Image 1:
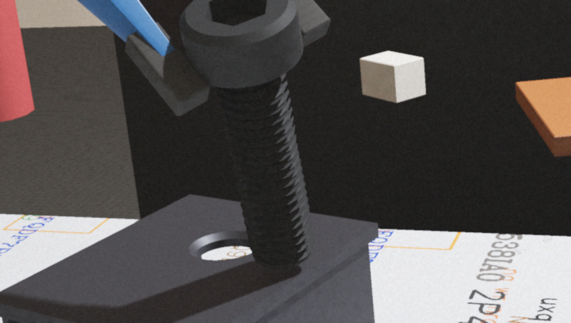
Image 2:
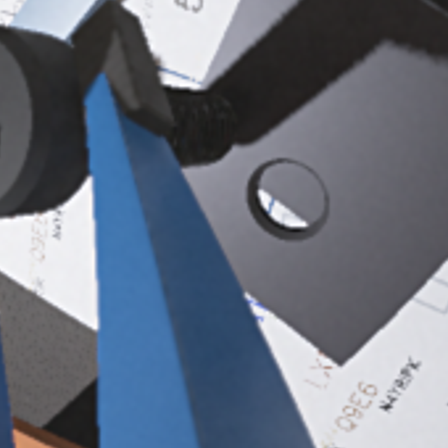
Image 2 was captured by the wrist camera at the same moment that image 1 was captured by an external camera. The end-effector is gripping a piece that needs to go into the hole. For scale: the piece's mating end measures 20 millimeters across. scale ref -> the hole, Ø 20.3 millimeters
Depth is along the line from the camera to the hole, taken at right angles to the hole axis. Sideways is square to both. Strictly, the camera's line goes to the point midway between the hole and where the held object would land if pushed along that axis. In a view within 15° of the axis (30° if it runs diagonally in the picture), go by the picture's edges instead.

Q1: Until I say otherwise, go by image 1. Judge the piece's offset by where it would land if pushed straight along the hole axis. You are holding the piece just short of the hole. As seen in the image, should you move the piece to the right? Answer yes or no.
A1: No

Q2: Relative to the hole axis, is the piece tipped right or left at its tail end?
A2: left

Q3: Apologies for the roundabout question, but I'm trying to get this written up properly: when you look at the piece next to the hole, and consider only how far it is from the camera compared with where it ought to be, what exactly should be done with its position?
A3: Move it farther from the camera

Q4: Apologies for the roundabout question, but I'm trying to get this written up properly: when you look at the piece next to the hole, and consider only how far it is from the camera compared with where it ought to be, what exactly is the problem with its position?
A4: It's too close to the camera

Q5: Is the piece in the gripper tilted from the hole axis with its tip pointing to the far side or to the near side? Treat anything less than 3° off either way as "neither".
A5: far side
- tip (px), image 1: (283, 248)
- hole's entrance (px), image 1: (226, 244)
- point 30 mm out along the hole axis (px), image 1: (215, 157)
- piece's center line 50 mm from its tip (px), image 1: (257, 116)
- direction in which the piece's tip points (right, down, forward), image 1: [0.14, 0.78, 0.61]
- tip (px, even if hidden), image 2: (204, 128)
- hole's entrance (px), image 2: (287, 201)
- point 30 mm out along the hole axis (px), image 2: (242, 257)
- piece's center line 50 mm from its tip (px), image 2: (96, 125)
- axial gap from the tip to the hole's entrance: 6 mm
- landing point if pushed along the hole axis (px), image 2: (214, 120)
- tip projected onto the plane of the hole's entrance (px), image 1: (285, 266)
